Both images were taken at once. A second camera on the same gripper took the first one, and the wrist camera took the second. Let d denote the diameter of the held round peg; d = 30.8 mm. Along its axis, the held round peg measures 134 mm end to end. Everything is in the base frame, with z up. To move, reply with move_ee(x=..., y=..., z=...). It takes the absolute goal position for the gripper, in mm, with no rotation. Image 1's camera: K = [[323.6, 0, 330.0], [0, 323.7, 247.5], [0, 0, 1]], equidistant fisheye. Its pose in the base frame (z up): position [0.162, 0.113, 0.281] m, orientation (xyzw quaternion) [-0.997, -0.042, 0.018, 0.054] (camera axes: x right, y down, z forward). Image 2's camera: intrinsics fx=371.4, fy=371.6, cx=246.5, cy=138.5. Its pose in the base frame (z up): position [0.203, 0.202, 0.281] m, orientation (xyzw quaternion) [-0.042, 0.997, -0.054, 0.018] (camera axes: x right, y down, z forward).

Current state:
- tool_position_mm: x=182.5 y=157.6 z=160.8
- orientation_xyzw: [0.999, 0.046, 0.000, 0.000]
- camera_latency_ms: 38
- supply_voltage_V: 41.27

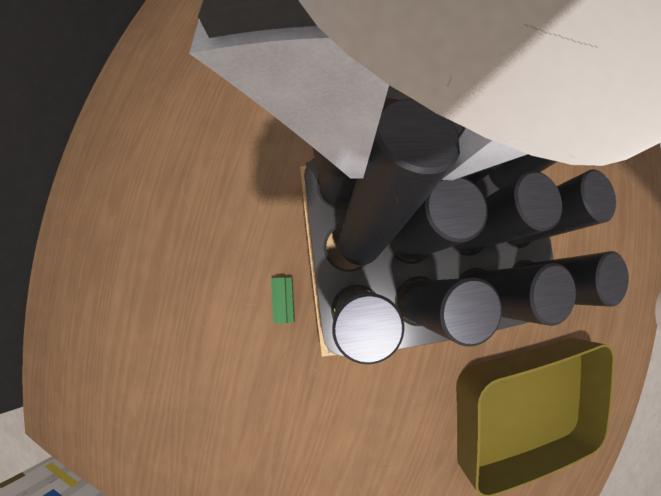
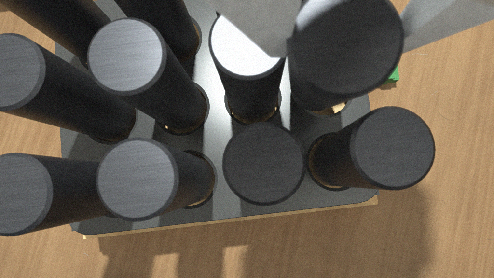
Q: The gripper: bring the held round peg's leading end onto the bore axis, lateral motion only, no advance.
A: move_ee(x=175.0, y=156.5, z=160.8)
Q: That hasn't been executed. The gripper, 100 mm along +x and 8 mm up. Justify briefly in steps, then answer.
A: Now at x=182.5 y=157.6 z=160.8
Move by x=100.0 y=0.0 z=8.0
x: 182.5 + 100.0 = 282.5
y: 157.6 + 0.0 = 157.6
z: 160.8 + 8.0 = 168.8
=> move_ee(x=282.5, y=157.6, z=168.8)
